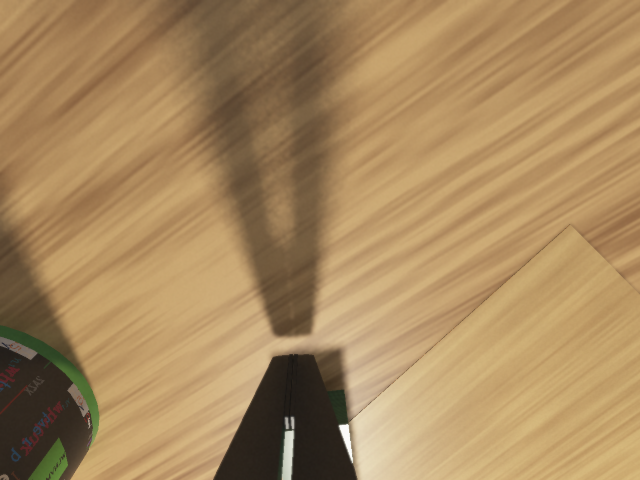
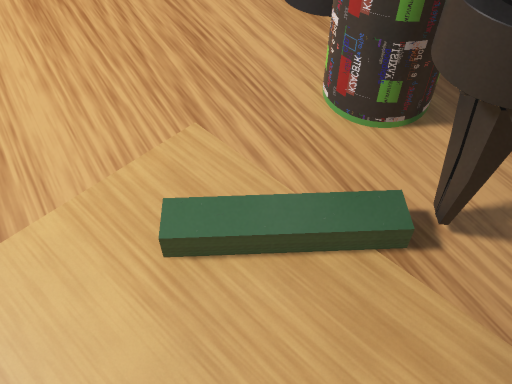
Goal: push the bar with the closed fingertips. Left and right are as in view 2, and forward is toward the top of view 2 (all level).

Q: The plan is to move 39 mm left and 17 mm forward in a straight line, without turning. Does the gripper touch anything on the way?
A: Yes.
